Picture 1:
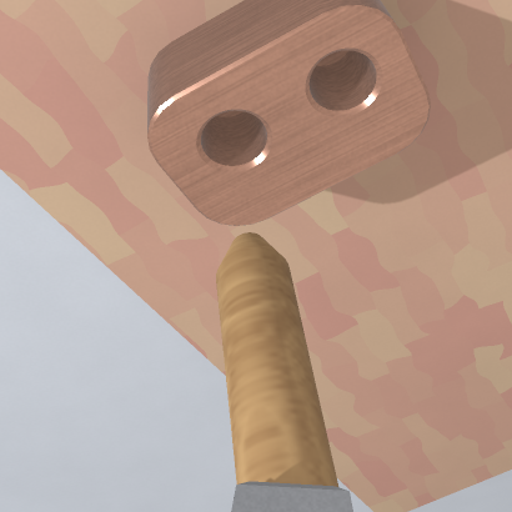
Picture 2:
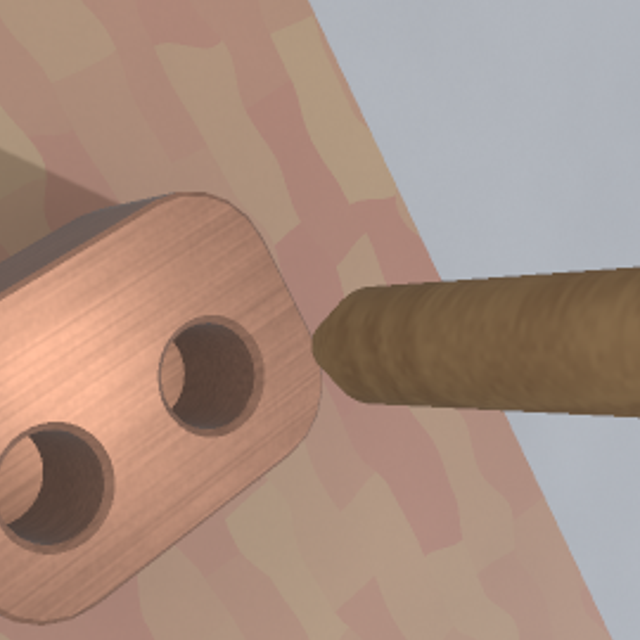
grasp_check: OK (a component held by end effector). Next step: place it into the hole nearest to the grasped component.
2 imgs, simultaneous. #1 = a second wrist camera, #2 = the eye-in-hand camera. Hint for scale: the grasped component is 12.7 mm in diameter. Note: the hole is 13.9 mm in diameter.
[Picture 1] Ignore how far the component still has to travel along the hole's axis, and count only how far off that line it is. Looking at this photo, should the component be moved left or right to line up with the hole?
It should be moved right.
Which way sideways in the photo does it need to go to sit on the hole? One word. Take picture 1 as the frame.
right
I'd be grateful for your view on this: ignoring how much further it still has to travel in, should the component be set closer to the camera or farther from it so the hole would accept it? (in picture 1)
closer
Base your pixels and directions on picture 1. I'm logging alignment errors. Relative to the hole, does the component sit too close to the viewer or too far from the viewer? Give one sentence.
It sits too far from the viewer.
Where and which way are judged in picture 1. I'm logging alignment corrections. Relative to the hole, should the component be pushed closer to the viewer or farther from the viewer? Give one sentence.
It should be pushed closer to the viewer.
